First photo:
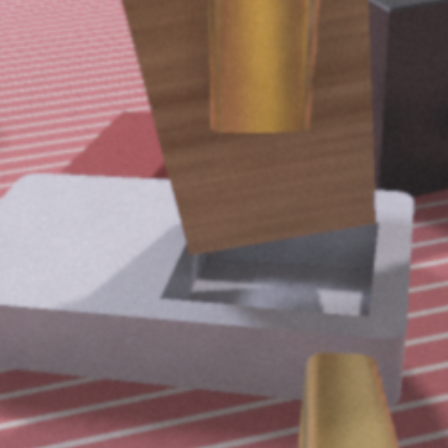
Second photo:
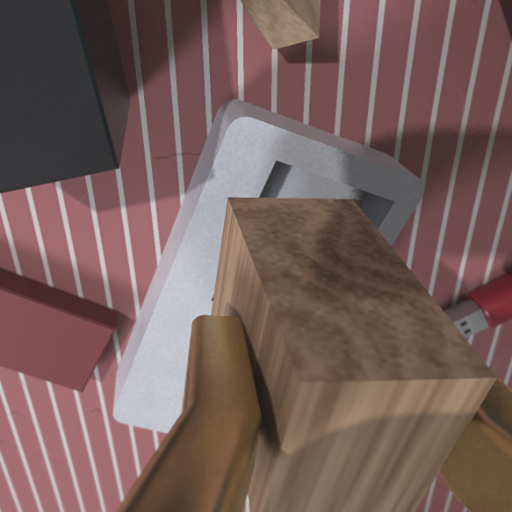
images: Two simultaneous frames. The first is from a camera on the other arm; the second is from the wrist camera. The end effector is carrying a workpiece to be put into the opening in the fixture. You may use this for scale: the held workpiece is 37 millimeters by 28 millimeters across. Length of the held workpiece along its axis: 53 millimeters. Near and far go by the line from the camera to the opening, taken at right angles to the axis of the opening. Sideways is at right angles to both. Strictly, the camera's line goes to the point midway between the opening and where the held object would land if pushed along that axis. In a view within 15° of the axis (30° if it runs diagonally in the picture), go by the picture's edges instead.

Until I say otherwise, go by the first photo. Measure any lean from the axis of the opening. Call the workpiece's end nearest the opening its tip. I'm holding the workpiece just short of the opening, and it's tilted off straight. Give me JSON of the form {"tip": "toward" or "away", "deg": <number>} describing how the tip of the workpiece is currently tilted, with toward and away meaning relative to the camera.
{"tip": "away", "deg": 4}

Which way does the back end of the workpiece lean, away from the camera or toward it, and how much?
Toward the camera, 4 degrees.

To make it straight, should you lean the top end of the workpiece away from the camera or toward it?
away

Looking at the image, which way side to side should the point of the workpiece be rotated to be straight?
Left

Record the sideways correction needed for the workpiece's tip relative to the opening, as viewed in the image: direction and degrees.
Left, 5°

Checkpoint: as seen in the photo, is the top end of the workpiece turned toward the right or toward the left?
left

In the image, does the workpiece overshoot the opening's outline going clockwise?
No.

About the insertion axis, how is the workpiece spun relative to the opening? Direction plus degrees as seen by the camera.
CCW 16°

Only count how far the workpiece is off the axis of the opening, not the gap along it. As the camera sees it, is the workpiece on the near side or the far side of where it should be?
the far side

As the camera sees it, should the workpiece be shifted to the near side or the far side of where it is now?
the near side

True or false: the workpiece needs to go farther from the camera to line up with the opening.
False
